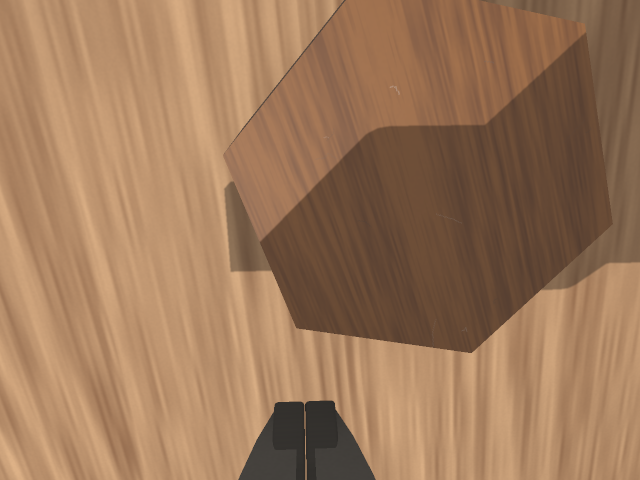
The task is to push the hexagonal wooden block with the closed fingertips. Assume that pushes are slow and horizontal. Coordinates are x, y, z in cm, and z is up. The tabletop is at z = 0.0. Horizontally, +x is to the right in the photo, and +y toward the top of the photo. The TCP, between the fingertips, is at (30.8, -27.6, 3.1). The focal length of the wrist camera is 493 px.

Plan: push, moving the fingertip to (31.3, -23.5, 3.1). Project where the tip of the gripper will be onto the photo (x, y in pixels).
(326, 255)

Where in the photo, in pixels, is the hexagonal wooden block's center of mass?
(405, 169)

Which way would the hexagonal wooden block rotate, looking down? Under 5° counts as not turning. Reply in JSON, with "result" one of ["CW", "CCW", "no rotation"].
{"result": "CW"}
